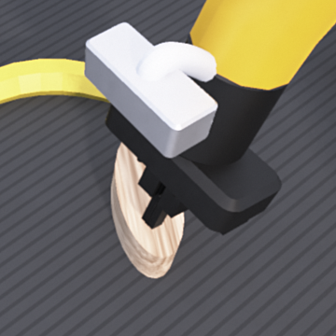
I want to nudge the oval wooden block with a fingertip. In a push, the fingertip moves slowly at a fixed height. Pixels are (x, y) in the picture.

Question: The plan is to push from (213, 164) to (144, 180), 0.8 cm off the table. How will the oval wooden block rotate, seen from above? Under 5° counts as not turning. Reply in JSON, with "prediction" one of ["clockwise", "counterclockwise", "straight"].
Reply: {"prediction": "counterclockwise"}
